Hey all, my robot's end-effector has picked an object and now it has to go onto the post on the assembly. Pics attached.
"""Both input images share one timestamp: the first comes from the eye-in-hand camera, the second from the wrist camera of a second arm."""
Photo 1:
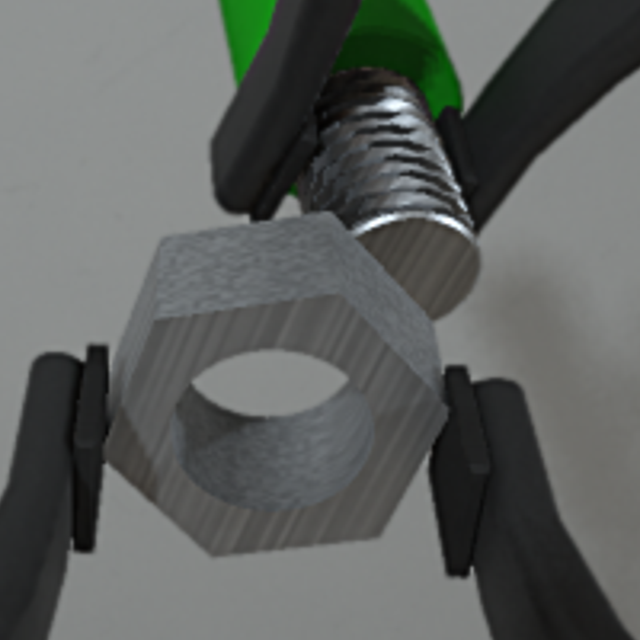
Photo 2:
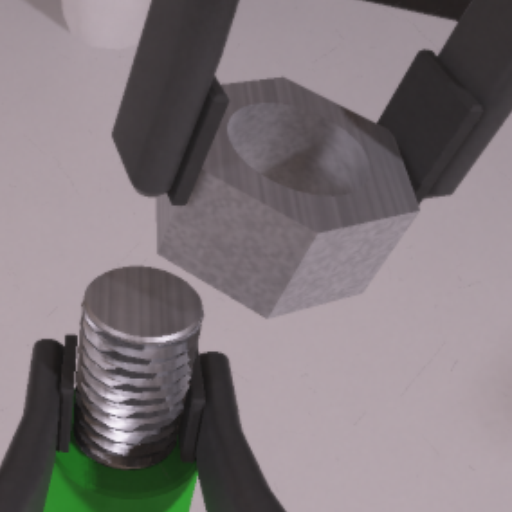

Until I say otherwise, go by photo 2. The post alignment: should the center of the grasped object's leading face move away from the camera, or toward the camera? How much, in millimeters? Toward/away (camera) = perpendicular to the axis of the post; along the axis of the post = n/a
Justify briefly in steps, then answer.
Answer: Photo 2: leading end at (254, 234), post at (143, 299)
Photo 1: leading end at (268, 342), post at (402, 277)
Let g be the gap along the axis, d the offset away from photo 2's camera, and s the offset to the right in photo 2
s ≈ 12.1 mm
In photo 2 it looks 10.0 mm out along the axis: 0.78 g + 0.62 d - 0.04 s = 10.0
In photo 1 it looks -13.2 mm across the axis (right is positive): -0.74 d - 0.67 s = -13.2
Solving: g = 8.0 mm, d = 6.9 mm
=> 6.9 mm toward
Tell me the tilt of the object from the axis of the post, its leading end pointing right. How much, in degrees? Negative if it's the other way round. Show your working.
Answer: Leading end at (254, 234)
10 mm back along its center line: (286, 171)
If it were straight, that would be at (271, 164)
The difference has a component of 16.0 px right
At about 8.78 px/mm, that's 16.0 / 8.78 = 1.8 mm
Its back end leans asin(1.8 / 10) = 10° that way, so its leading end points left
=> -10
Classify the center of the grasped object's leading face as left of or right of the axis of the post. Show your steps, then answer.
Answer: Leading end at (254, 234), post at (143, 299)
Gap along the axis ≈ 8.0 mm
Pushed straight on, it lands at (242, 284)
Its miss has a component of 93.9 px right
Scale that way ≈ 7.79 px/mm
Offset = 93.9 / 7.79 = 12.1 mm
=> right
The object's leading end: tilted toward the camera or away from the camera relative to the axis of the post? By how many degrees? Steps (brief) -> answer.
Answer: If it were straight, the object would be seen about 57° from end-on
It's seen about 53° from end-on
Its back end leans 57 - 53 = 4° toward the camera, so its leading end points away from the camera
=> 4 degrees away
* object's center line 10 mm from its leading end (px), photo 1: (270, 408)
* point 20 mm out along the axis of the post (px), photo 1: (448, 430)
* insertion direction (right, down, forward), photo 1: [-0.04, -0.66, 0.75]
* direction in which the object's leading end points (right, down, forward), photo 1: [0.08, -0.53, 0.85]
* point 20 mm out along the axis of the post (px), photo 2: (163, 162)
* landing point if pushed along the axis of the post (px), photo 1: (257, 284)
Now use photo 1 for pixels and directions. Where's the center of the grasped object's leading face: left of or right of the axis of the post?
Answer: left
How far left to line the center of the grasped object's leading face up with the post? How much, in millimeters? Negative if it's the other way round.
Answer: -13.4
